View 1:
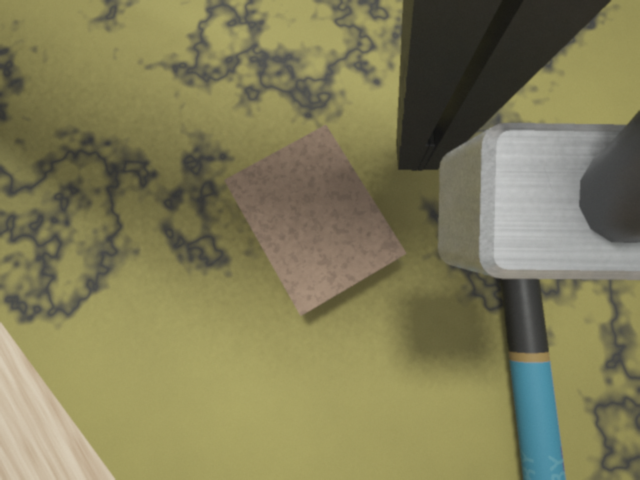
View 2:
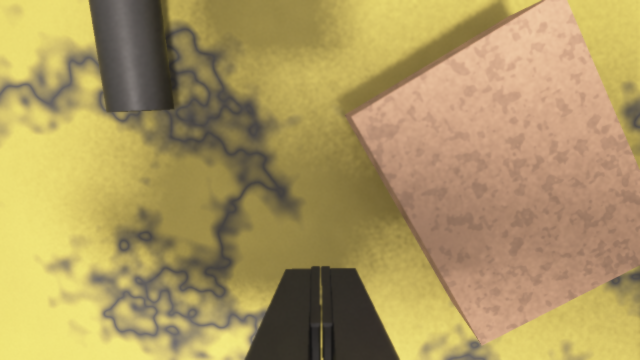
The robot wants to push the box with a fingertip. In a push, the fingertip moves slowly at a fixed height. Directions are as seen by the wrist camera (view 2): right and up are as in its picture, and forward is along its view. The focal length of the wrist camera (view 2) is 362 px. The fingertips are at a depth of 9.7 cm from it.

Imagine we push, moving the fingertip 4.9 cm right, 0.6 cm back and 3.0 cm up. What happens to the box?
It slides along with almost no turn.

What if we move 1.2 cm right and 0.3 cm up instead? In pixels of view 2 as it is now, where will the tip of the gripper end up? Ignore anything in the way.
[367, 276]

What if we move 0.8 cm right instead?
[349, 286]

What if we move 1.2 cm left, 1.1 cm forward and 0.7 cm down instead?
[281, 297]
